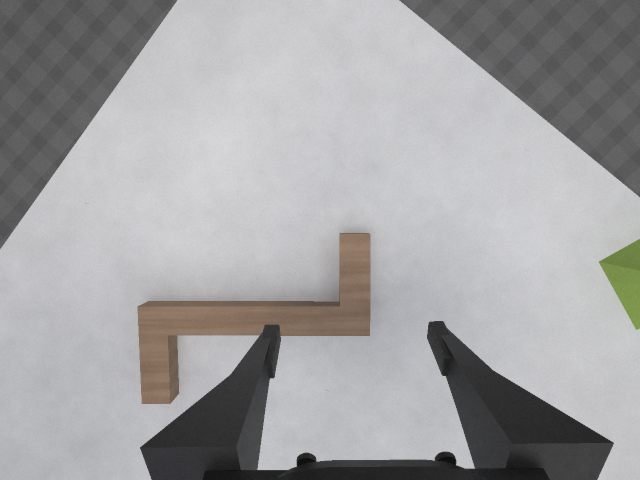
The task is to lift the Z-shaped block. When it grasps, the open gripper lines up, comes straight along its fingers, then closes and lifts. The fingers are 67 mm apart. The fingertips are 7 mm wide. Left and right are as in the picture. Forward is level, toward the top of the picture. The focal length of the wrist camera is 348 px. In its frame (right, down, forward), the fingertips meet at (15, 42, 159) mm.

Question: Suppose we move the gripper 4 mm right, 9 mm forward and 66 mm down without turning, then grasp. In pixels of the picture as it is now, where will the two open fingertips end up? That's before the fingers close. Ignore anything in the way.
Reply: (300, 284) and (404, 281)

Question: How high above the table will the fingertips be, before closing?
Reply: 9 mm

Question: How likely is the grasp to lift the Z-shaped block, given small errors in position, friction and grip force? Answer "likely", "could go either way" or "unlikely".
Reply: likely
